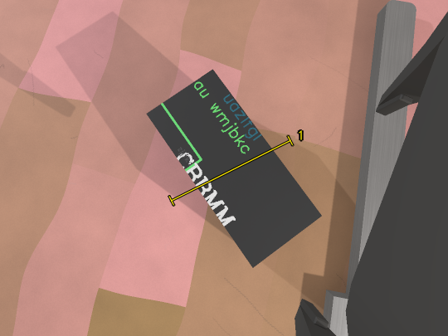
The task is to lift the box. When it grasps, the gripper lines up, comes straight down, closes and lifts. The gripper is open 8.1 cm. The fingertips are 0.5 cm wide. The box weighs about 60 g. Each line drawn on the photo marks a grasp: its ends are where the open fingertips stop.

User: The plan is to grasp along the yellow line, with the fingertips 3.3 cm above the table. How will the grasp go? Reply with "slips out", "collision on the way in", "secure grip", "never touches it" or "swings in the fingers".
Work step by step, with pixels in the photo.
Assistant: Open fingertips: (171, 200) and (290, 140)
Way in: clear.
The fingers overlap it by 2.0 cm from their tips.
Width at the pads: 4.5 cm
Once gripped, the pads press on it about 10° from head-on.
Weight: about 60 g
Center of mass: (229, 167), 0.2 cm horizontally from the middle of where it's gripped
The pads can hold that.
Answer: secure grip
